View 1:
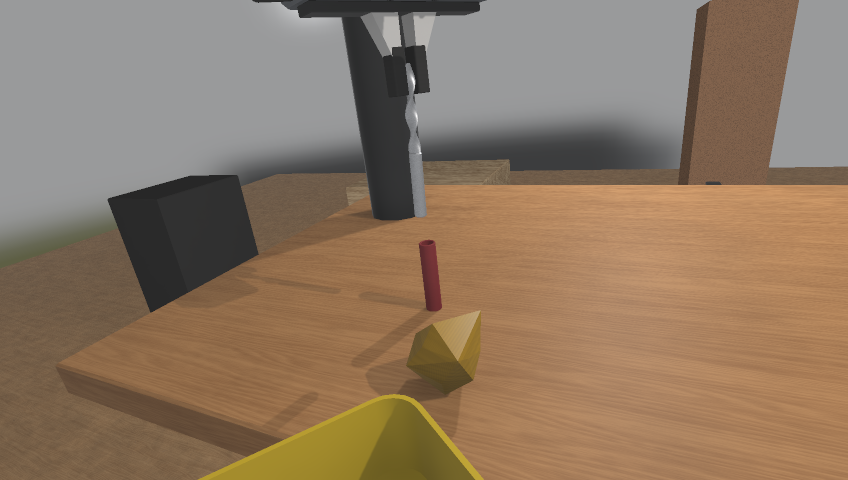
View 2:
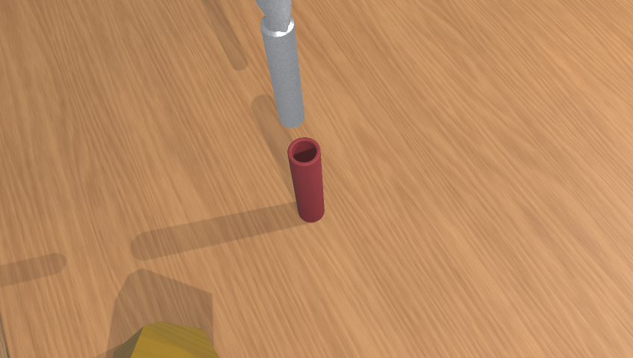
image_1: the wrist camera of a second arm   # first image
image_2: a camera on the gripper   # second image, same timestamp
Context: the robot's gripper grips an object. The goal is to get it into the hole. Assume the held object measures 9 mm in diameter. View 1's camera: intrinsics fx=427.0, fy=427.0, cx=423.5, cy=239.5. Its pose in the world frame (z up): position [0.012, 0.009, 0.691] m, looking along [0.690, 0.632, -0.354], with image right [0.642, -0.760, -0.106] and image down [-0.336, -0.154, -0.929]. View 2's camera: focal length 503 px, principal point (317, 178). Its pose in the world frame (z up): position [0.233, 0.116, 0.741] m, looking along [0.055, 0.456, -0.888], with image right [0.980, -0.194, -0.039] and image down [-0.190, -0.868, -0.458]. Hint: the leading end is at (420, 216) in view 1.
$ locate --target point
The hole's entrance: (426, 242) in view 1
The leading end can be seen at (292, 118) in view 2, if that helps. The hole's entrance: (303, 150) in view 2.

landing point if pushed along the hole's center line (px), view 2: (296, 150)
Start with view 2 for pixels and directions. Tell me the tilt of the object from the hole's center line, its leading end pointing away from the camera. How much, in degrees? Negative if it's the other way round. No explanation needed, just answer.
+2
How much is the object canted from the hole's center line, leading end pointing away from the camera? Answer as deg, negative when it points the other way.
+2
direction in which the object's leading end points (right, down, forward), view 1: [0.08, 0.92, 0.38]
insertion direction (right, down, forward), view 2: [0.04, 0.46, 0.89]
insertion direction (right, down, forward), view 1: [0.11, 0.93, 0.35]
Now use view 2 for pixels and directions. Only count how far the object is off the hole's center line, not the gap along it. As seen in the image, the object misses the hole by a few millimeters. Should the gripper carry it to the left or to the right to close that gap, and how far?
To the right, 3 mm
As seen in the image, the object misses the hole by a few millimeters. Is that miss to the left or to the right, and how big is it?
To the left, 3 mm
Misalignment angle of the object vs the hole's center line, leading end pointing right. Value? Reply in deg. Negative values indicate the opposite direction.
0
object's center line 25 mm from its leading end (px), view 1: (417, 183)
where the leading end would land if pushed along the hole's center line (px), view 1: (424, 243)
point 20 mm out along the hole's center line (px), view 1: (424, 218)
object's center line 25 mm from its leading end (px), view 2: (285, 74)
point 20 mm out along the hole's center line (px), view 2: (300, 122)
